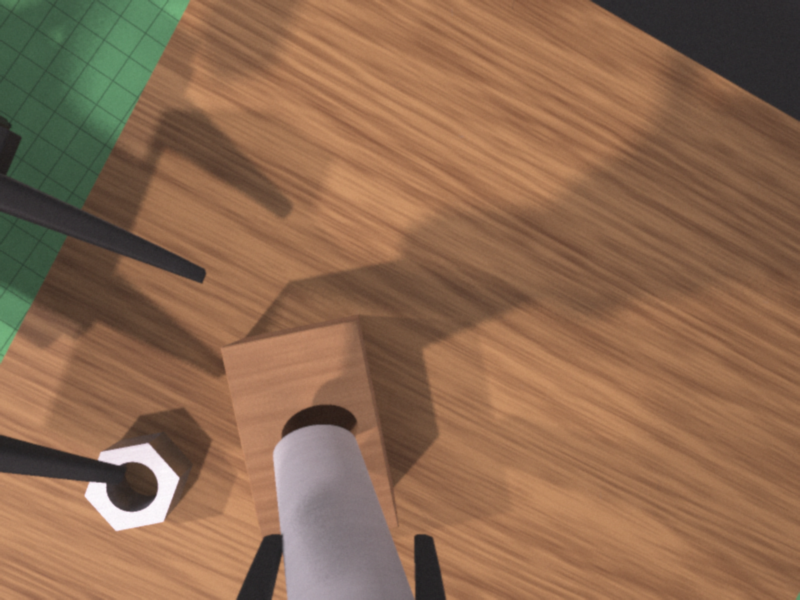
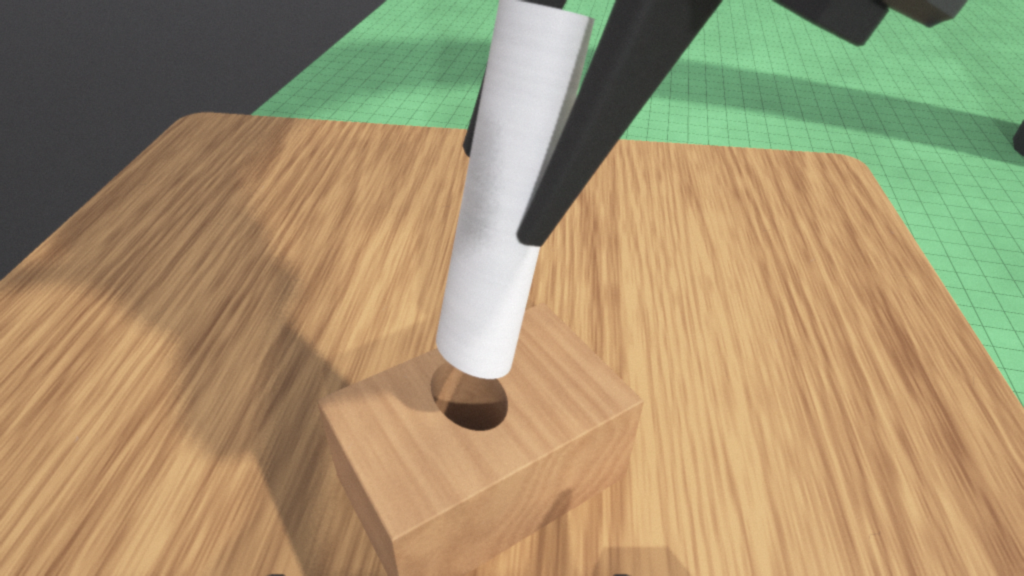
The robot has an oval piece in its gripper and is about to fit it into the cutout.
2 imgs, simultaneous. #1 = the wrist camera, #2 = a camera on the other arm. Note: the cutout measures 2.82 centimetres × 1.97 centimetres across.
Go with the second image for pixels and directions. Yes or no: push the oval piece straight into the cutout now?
No. Tilt the oval piece's tail end 12° to the left and 17° toward the viewer, pivoting on its leading end. Turn it 11° anticlockwise, as seen from its tail end. Move the oval piece 1.5 mm to the left and 0.7 mm toward the viewer. Then slide it straight in.

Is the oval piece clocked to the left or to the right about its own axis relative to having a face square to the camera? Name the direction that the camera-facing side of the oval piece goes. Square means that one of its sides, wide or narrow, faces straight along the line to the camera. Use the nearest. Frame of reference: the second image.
right
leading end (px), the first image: (316, 450)
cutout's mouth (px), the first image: (320, 431)
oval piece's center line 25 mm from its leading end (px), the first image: (327, 499)
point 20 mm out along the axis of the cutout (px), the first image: (314, 448)
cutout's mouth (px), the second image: (468, 393)
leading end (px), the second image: (473, 350)
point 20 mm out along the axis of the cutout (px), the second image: (467, 344)
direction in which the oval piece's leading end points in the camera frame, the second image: [-0.21, 0.90, 0.37]
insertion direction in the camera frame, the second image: [-0.02, 0.76, 0.65]
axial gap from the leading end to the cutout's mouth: 17.0 mm
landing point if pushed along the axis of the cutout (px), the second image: (474, 391)
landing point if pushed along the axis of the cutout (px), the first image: (320, 436)
